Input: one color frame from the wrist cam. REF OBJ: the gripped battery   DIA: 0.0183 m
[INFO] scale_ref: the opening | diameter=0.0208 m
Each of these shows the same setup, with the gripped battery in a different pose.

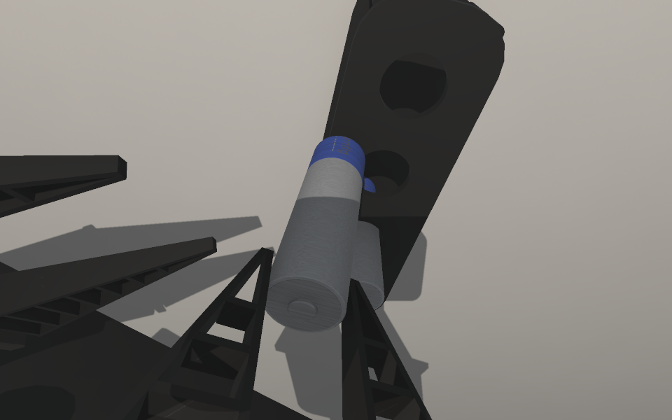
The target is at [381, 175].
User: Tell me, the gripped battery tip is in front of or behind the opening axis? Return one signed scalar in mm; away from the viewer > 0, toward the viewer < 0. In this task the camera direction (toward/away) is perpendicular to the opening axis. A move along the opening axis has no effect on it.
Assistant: -8.1
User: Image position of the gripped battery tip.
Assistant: [339, 159]
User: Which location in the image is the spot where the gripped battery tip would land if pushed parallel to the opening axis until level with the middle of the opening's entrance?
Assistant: [339, 157]
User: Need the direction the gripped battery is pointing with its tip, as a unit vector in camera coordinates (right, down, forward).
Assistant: [0.12, -0.59, 0.80]

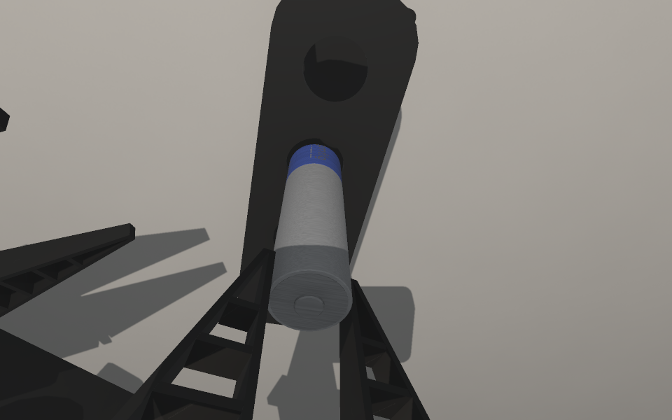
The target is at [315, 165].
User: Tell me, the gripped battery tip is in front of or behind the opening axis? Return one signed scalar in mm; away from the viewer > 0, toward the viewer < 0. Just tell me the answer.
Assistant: 0.0
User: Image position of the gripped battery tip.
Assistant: [314, 167]
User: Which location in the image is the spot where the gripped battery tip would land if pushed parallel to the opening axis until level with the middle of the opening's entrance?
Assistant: [315, 165]
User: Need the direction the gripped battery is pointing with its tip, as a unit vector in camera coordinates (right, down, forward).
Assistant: [-0.03, -0.53, 0.85]

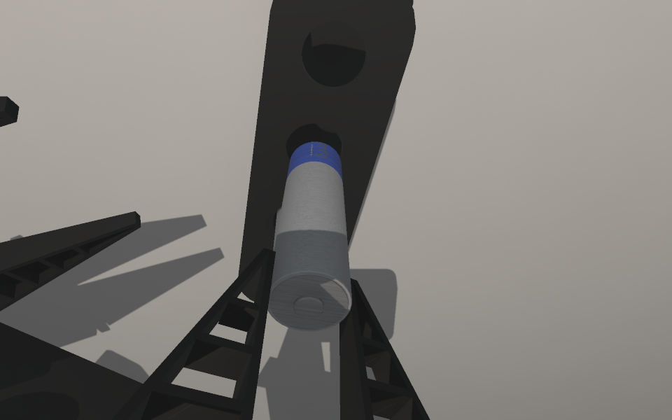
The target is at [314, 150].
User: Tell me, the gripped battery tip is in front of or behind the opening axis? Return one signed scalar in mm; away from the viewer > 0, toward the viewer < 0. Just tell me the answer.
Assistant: +2.4
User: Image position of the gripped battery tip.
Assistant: [315, 165]
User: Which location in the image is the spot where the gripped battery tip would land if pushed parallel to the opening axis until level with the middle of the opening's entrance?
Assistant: [315, 156]
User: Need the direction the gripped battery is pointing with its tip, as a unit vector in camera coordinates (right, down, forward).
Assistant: [-0.02, -0.55, 0.84]

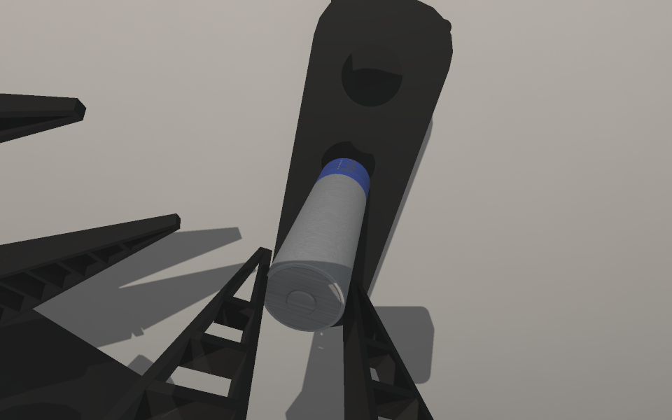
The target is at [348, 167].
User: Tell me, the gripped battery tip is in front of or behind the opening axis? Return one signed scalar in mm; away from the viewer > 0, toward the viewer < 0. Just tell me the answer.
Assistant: +2.2
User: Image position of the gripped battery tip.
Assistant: [344, 181]
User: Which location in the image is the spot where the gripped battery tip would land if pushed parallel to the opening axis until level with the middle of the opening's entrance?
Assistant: [345, 172]
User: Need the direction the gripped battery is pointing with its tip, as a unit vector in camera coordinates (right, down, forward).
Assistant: [0.16, -0.45, 0.88]

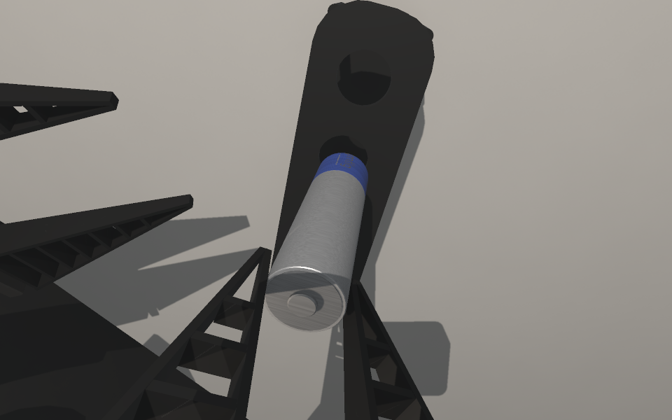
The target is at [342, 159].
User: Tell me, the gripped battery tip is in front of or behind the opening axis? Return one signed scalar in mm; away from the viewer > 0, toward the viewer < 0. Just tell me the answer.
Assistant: -3.7
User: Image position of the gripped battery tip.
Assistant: [342, 176]
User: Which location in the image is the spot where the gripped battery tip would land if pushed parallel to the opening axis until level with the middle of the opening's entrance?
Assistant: [347, 151]
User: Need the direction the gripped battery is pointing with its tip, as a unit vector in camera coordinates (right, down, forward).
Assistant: [0.14, -0.48, 0.86]

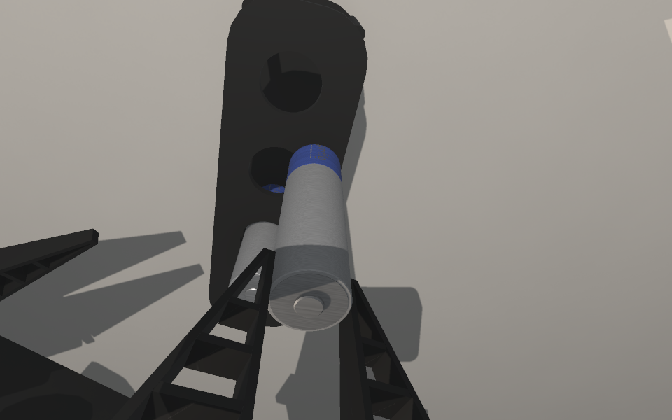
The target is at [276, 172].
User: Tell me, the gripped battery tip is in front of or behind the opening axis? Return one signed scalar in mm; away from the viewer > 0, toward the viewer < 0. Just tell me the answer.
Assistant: -7.6
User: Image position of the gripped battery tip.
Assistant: [314, 167]
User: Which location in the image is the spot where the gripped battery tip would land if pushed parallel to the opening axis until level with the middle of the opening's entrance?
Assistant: [315, 160]
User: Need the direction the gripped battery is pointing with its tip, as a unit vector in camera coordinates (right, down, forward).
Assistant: [-0.03, -0.53, 0.85]

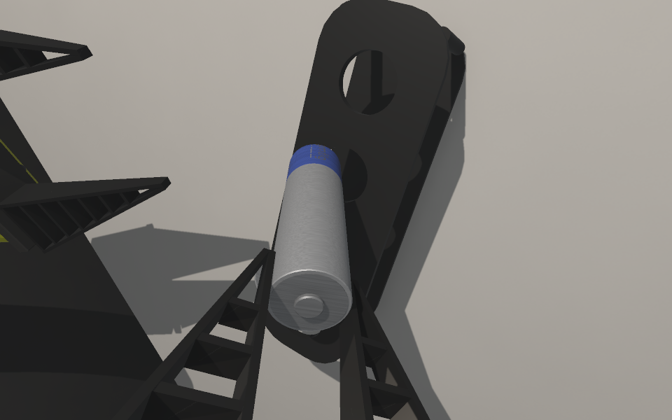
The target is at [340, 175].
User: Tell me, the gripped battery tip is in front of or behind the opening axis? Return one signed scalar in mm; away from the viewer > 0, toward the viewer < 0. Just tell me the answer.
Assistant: +5.4
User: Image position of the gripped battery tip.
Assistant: [314, 167]
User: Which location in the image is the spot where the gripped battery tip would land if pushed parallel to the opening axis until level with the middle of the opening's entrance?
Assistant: [323, 165]
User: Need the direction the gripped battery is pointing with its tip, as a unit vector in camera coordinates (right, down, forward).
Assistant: [-0.03, -0.53, 0.85]

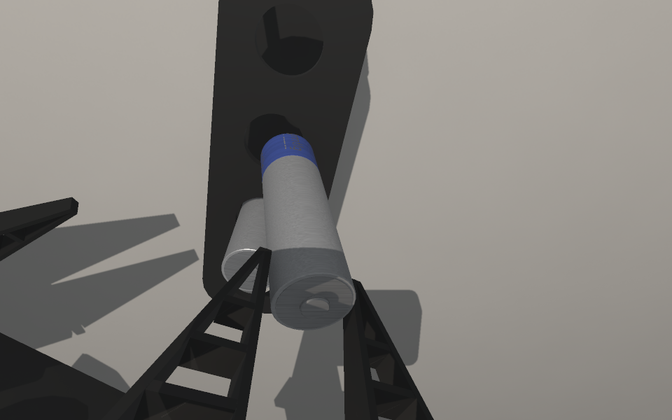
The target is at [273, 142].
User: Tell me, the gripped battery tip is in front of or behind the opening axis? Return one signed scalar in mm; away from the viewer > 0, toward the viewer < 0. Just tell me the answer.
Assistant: +2.3
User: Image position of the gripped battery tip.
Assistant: [287, 157]
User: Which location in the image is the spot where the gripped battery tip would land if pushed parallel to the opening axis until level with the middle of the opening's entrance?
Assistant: [288, 153]
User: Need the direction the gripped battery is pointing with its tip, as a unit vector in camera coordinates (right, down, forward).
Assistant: [-0.19, -0.59, 0.79]
